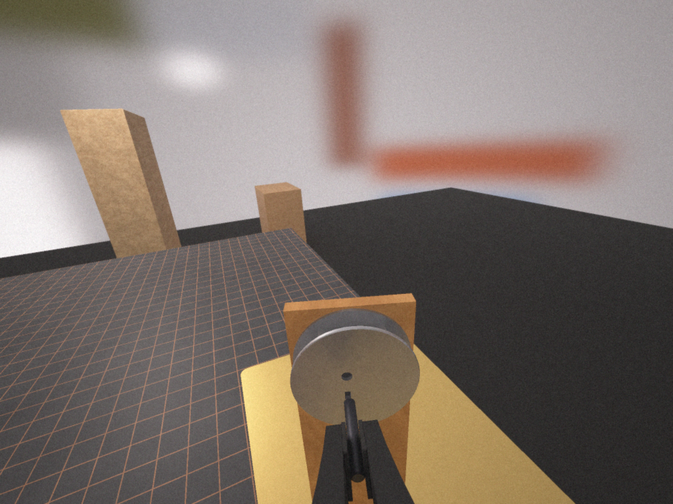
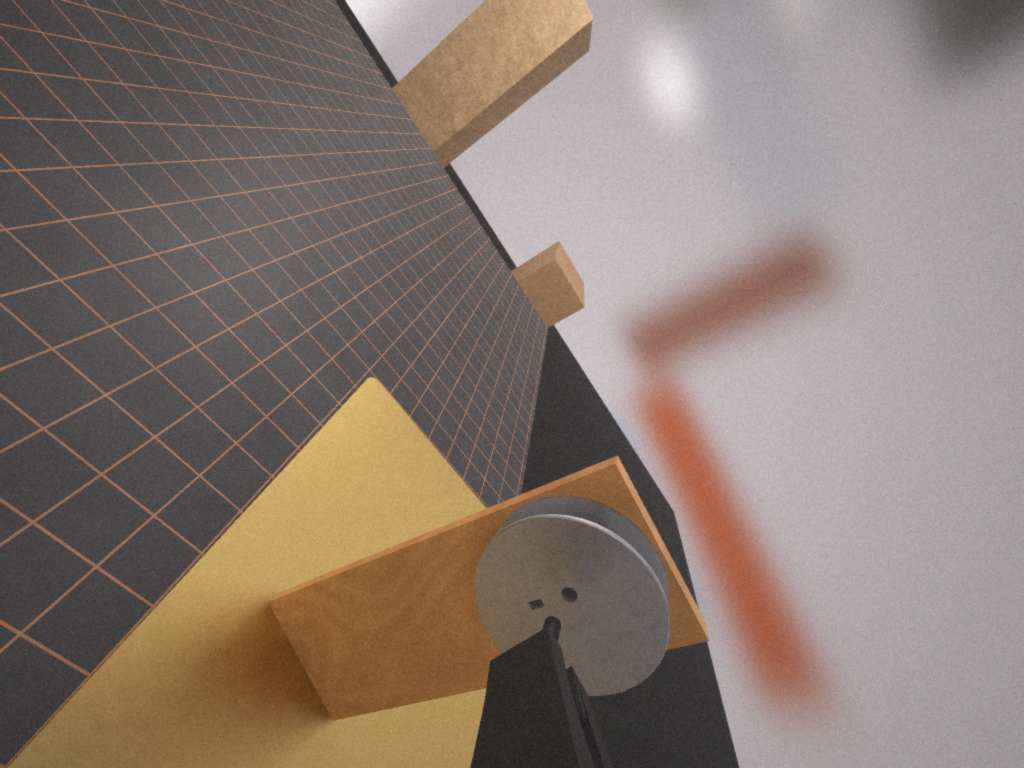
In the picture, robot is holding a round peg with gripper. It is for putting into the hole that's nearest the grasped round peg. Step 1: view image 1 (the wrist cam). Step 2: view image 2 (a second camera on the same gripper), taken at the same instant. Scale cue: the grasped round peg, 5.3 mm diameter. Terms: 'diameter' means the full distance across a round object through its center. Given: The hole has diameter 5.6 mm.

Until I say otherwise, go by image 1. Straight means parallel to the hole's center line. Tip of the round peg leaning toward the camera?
No

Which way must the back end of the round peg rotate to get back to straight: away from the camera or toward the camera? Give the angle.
Away from the camera, 4°

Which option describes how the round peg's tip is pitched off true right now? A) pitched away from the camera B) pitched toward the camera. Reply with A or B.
A

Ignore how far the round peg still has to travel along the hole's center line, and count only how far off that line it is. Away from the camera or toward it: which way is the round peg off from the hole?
away

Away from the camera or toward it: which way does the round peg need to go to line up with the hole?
toward

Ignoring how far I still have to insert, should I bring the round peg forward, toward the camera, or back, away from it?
I should bring it forward.
